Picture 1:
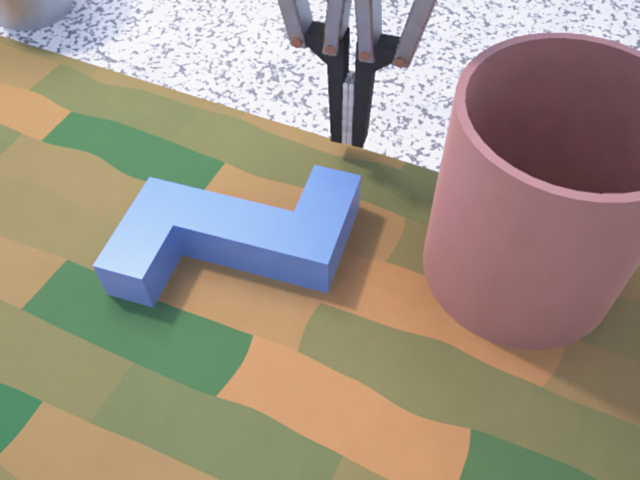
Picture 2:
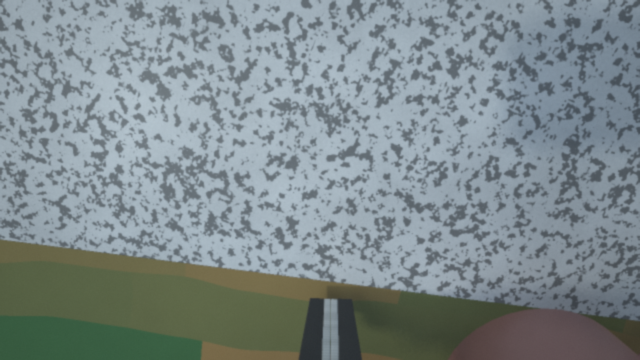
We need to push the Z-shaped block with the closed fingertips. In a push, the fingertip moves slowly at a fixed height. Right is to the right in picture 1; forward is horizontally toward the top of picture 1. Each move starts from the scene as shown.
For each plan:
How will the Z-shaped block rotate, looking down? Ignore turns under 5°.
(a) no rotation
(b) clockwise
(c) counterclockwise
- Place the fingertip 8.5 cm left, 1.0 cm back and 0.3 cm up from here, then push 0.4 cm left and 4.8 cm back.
c
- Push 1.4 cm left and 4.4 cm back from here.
b
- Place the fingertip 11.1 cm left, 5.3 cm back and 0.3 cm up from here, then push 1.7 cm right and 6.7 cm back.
c
